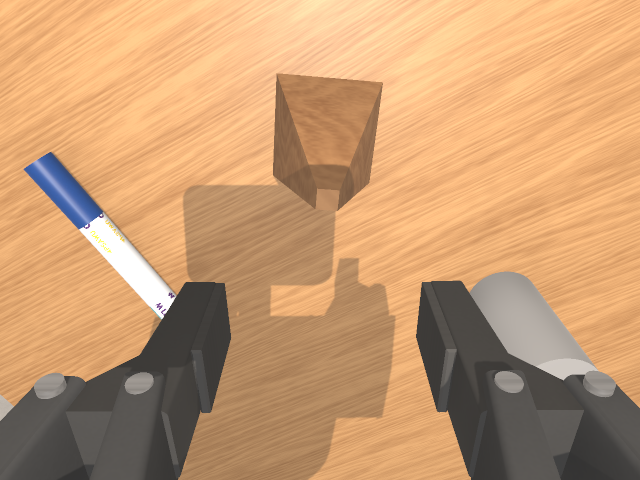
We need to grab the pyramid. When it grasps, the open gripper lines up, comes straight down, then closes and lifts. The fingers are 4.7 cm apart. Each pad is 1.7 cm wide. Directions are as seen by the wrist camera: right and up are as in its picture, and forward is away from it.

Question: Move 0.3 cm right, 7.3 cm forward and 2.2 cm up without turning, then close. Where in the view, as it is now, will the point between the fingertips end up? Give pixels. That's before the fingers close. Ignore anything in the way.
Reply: (328, 229)

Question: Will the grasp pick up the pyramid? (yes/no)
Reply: no
